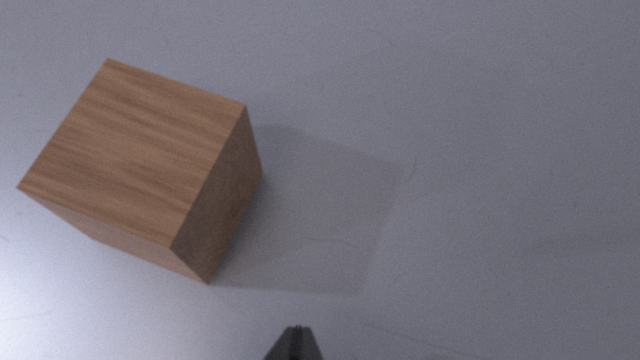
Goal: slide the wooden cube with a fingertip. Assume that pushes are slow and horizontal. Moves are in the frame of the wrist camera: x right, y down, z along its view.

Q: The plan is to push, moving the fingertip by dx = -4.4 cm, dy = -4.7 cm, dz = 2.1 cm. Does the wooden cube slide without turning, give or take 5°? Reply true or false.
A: true

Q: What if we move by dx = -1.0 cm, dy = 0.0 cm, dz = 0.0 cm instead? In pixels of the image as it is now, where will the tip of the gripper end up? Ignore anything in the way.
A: (264, 332)
